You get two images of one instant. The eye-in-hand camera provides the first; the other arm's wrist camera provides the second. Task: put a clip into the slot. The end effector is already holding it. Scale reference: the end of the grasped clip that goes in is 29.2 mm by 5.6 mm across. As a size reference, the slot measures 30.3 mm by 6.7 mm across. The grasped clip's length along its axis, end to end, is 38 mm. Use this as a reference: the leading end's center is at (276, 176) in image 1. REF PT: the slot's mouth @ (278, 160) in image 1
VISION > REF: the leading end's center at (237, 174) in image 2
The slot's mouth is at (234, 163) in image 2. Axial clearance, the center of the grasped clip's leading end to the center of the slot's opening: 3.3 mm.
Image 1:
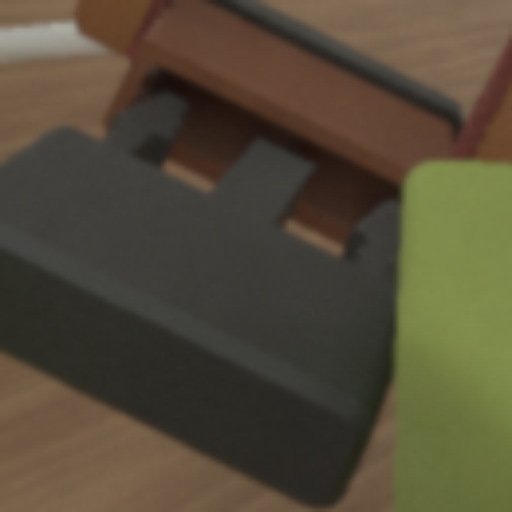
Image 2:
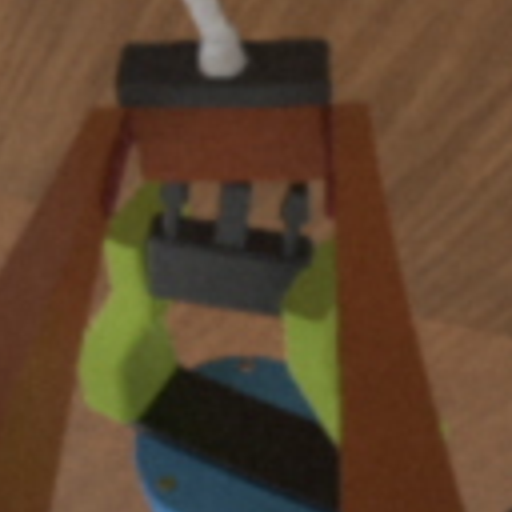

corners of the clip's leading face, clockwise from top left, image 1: (162, 90), (415, 211), (391, 263), (141, 142)
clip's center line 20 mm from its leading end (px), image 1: (212, 256)
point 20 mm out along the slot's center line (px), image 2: (243, 234)
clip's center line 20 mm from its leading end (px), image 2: (230, 242)
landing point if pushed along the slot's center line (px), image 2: (235, 162)
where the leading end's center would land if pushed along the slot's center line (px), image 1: (280, 163)

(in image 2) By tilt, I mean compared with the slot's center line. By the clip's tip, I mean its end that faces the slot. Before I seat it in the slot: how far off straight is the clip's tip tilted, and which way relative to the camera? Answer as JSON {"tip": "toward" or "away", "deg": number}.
{"tip": "toward", "deg": 2}

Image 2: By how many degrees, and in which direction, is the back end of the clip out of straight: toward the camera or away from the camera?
2°, away from the camera

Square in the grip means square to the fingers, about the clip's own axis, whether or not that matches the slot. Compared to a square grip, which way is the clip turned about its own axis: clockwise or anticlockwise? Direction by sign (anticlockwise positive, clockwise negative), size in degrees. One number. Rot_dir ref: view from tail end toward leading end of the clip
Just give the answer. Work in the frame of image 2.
-22

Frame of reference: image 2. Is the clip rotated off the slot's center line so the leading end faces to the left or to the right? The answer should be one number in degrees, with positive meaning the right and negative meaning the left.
9

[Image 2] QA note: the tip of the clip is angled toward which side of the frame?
Right

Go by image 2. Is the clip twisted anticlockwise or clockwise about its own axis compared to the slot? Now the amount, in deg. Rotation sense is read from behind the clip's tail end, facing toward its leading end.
4 degrees anticlockwise
